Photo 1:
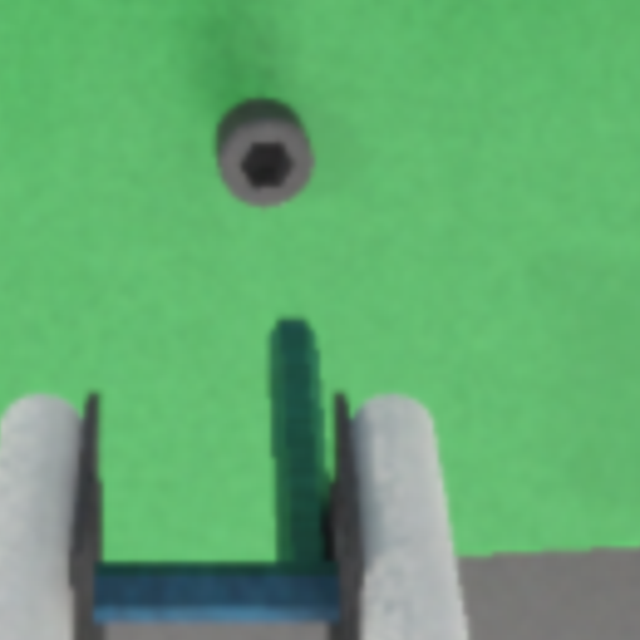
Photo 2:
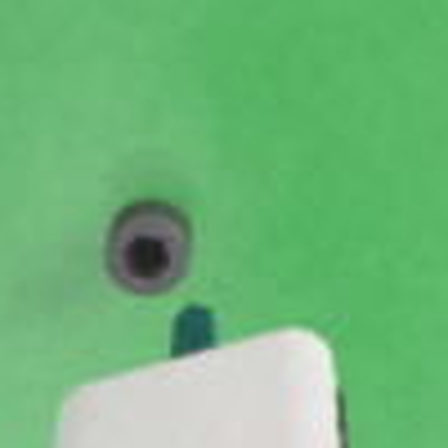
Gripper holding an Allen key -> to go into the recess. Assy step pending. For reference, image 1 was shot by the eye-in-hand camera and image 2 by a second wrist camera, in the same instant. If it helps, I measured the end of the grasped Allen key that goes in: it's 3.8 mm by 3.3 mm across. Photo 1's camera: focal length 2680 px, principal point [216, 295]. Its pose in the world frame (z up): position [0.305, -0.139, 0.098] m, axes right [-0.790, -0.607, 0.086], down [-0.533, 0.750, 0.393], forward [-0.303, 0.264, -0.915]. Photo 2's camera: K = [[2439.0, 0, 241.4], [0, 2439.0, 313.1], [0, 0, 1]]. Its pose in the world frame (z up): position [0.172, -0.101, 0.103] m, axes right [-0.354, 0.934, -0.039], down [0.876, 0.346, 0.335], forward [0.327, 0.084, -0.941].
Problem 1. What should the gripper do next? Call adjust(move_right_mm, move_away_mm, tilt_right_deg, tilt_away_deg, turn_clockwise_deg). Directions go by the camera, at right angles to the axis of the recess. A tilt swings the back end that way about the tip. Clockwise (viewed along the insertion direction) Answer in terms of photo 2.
adjust(-5.2, 2.5, -3, -4, 0)
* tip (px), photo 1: [292, 335]
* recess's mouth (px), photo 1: [267, 165]
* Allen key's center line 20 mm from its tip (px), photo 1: [299, 460]
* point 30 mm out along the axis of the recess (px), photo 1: [311, 313]
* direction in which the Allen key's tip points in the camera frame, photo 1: [0.00, -0.41, 0.91]
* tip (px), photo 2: [195, 321]
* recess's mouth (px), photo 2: [146, 257]
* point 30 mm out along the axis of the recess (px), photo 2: [117, 377]
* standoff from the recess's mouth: 21 mm
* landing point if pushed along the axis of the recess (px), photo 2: [208, 243]
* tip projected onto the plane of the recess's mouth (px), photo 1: [263, 231]
